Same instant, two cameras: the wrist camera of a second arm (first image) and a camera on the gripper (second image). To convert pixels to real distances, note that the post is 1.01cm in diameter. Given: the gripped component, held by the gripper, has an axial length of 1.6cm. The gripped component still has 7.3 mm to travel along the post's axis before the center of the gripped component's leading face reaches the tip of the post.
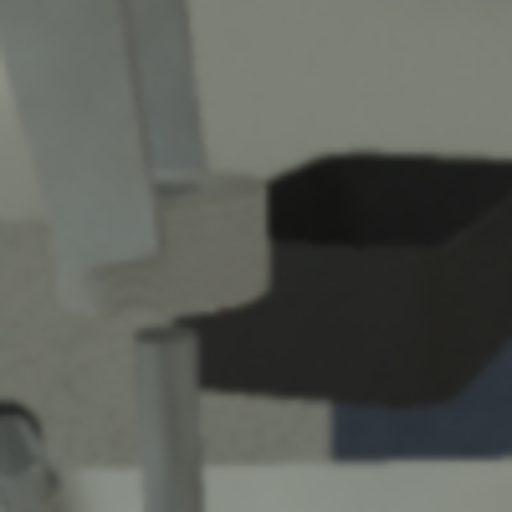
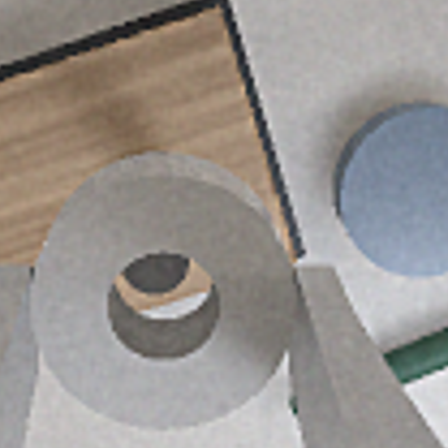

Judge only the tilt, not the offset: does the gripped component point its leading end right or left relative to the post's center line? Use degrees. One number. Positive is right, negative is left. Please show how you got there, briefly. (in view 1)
Leading end at (163,290)
10 mm back along its center line: (160,227)
If it were straight, that would be at (160,227)
The difference has a component of 0.1 px left
At about 6.53 px/mm, that's 0.1 / 6.53 = 0.0 mm
Its back end leans asin(0.0 / 10) = 0° that way
So: 0

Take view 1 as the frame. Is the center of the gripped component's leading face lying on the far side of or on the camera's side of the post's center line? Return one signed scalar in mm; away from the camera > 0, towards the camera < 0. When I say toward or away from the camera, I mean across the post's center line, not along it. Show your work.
View 1: leading end at (163,290), post at (163,333)
View 2: leading end at (163,271), post at (154,261)
Let g be the gap along the axis, d the offset away from view 1's camera, and s the offset to the right in view 1
s ≈ 0.3 mm
In view 1 it looks 6.6 mm out along the axis: 0.96 g + 0.27 d = 6.6
In view 2 it looks 1.3 mm across the axis (right is positive): -0.97 d - 0.25 s = 1.3
Solving: g = 7.3 mm, d = -1.4 mm
So: -1.4
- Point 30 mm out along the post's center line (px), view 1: (154,144)
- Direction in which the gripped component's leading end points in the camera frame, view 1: [0.02, 0.93, 0.37]
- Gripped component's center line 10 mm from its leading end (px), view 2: (163,292)
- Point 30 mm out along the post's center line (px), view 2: (152,330)
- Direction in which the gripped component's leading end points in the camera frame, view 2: [0.00, -0.32, 0.95]
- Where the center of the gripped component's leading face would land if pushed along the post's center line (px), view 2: (163,257)
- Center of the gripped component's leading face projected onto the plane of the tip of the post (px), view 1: (166,336)
